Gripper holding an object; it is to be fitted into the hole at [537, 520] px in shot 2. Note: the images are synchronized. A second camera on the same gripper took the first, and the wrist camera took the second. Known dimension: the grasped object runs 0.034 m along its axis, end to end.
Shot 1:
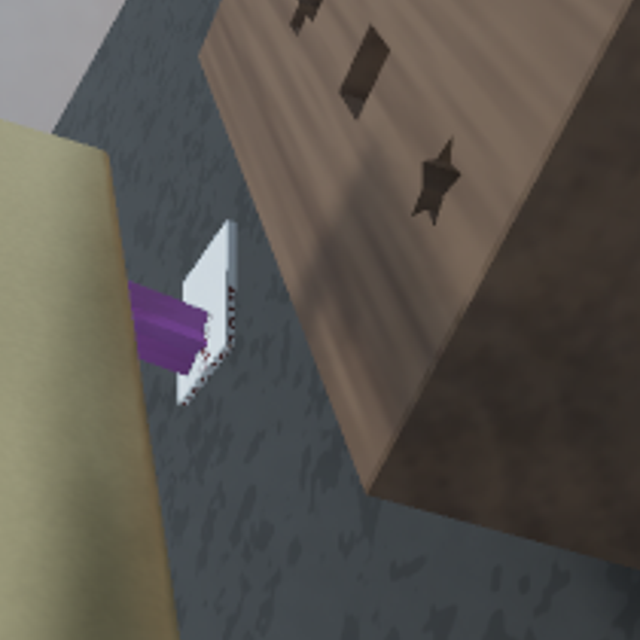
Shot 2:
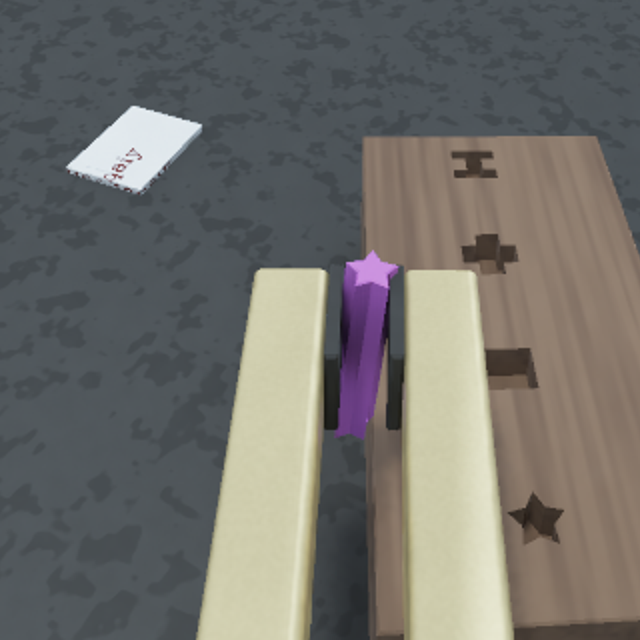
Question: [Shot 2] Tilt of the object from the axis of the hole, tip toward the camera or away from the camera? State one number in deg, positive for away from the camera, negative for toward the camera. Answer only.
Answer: -0.9
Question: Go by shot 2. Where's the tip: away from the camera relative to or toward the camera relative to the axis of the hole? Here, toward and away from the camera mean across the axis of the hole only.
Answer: Away
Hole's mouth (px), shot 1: (436, 182)
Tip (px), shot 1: (195, 344)
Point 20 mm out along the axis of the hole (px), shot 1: (246, 122)
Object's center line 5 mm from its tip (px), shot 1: (155, 329)
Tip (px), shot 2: (349, 422)
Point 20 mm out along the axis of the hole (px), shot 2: (552, 441)
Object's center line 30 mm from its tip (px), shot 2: (369, 289)
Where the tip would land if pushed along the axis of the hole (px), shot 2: (348, 466)
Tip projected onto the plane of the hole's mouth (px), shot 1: (291, 371)
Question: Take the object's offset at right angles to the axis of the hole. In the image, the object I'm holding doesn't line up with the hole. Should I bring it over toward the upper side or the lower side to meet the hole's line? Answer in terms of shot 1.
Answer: upper
